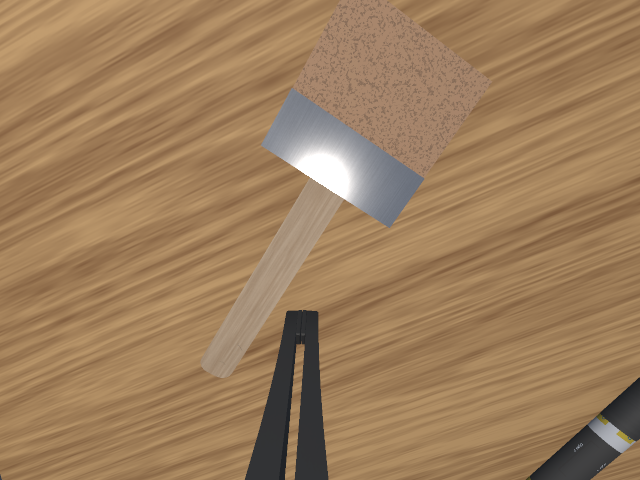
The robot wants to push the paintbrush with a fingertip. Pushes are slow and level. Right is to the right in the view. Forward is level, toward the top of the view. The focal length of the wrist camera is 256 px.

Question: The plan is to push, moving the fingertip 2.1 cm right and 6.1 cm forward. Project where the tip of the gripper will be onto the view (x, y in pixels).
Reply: (347, 195)

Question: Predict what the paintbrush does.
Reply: It slides along with almost no turn.
